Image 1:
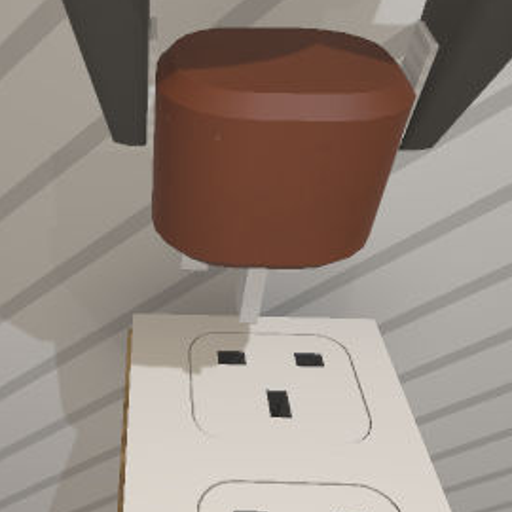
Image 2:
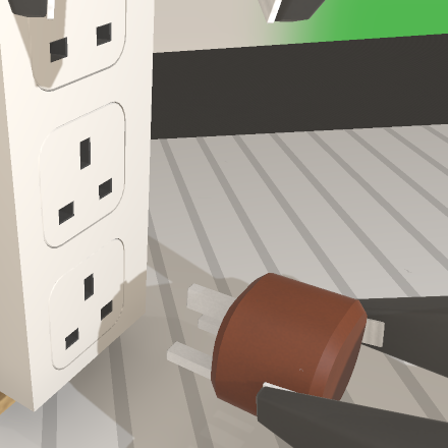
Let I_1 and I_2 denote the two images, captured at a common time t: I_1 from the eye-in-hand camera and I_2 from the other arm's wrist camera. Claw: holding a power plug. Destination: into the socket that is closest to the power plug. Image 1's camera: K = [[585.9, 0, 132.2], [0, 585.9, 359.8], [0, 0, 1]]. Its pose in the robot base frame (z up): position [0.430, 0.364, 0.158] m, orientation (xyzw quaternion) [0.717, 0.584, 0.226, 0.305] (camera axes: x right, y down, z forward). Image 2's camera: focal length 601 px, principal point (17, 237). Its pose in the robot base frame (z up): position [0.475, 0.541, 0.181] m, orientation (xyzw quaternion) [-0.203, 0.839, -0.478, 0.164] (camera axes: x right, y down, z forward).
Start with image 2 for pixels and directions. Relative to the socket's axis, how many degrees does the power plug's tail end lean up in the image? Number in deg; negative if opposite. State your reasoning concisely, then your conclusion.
Tip at (187, 312)
50 mm back along its center line: (339, 371)
If it were straight, that would be at (339, 371)
The difference has a component of 0.0 px down in the image
At about 3.33 px/mm, that's 0.0 / 3.33 = 0.0 mm
Its tail end leans asin(0.0 / 50) = 0° that way
=> 0
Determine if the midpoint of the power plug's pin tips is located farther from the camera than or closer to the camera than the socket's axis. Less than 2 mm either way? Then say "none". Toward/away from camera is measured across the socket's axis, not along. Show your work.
Image 2: tip at (187, 312), socket at (89, 303)
Image 1: tip at (242, 291), socket at (274, 383)
Let g be the gap along the axis, d the offset away from image 2's camera, and s the offset downward in image 2
s ≈ -10.5 mm
In image 2 it looks 32.8 mm out along the axis: 0.87 g + 0.49 d + 0.01 s = 32.8
In image 1 it looks -12.1 mm across the axis (right is positive): -0.92 d + 0.39 s = -12.1
Solving: g = 32.9 mm, d = 8.7 mm
=> farther
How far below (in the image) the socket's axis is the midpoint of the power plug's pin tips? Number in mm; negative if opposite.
-10.5
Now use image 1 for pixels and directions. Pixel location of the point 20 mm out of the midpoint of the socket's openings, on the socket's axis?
(288, 328)
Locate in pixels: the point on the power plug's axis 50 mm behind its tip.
(281, 61)
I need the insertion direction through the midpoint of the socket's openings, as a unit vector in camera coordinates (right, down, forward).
[0.00, 0.71, 0.70]
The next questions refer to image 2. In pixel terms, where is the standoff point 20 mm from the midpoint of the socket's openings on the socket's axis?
(135, 323)
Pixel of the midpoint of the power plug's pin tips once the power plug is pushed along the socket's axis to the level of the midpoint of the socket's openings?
(110, 282)
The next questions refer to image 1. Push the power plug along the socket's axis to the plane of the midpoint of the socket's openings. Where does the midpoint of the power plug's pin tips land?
(226, 387)
